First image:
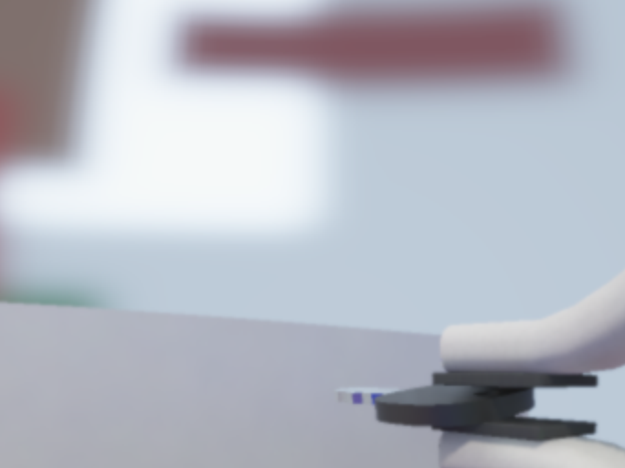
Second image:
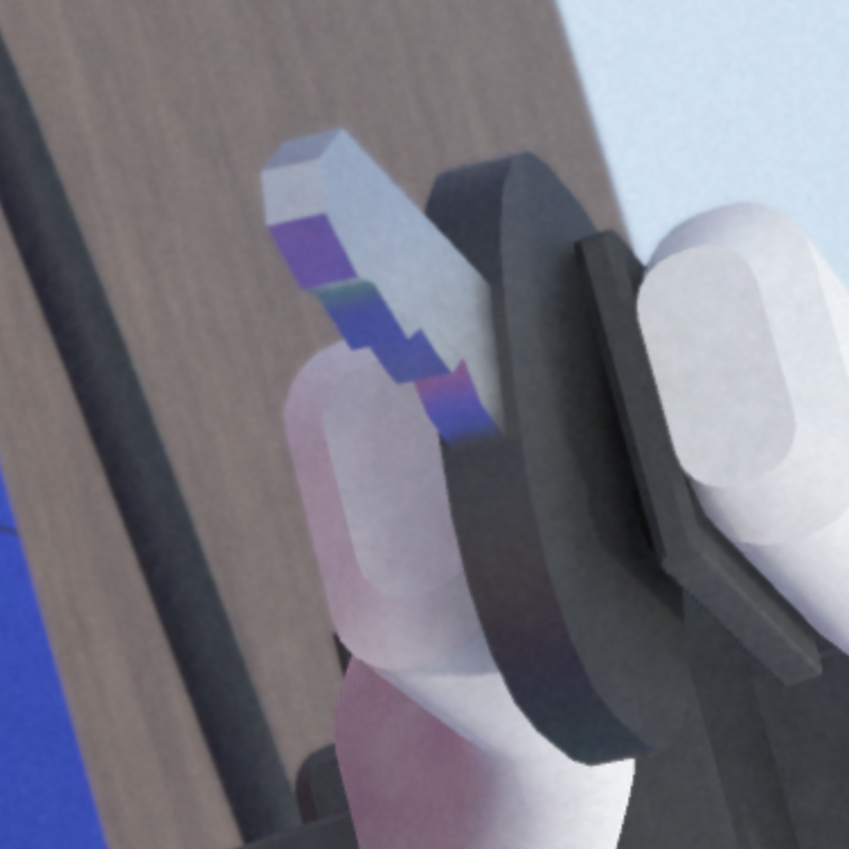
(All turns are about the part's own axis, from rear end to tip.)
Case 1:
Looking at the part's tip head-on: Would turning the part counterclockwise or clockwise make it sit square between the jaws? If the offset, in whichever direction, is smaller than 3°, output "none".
Counterclockwise
